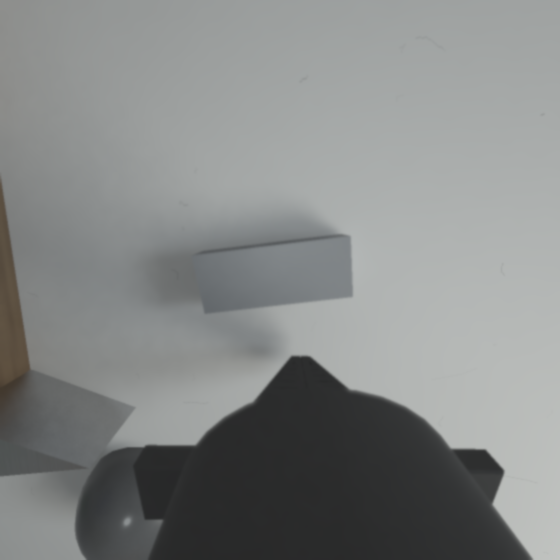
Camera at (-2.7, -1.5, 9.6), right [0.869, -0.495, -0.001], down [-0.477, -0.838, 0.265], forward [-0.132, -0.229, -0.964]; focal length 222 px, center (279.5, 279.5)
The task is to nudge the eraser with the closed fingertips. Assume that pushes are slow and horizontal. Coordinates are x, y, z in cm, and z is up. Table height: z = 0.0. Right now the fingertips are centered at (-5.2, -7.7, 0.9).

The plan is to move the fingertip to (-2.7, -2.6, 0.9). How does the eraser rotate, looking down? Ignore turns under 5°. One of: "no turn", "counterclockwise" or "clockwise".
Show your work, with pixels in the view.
The push goes from (300, 368) to (295, 243).
In the view, it goes mostly up.
The center of mass is at (274, 272).
The push's line passes right of the center of mass.
Pushing up, right of the center of mass, turns it counterclockwise.
Answer: counterclockwise

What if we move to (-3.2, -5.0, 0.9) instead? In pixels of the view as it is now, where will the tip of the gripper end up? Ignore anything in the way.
(311, 300)

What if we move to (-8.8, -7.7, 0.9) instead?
(233, 400)

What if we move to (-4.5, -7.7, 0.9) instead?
(313, 361)

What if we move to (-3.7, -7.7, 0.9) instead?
(330, 354)
